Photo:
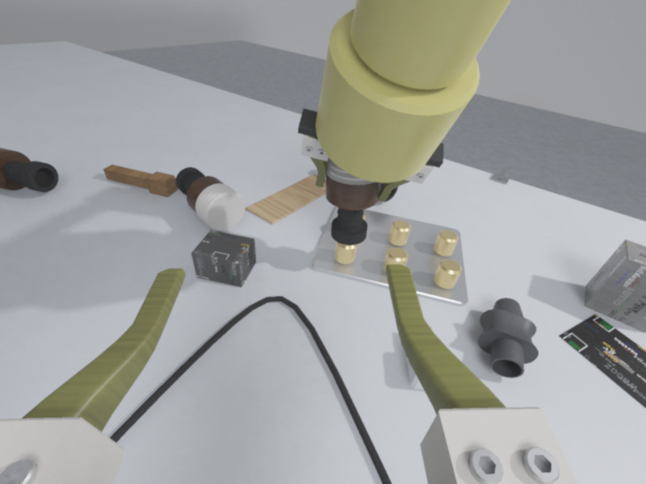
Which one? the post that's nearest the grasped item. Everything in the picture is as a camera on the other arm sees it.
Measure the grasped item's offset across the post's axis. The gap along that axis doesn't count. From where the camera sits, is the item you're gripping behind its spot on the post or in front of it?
In front

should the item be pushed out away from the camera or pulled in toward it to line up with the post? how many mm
pushed out away from the camera, 9.4 mm

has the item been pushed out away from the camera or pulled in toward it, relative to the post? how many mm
pulled in toward the camera, 9.4 mm

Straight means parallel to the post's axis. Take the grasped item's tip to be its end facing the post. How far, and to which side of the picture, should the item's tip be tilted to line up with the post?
4° to the left
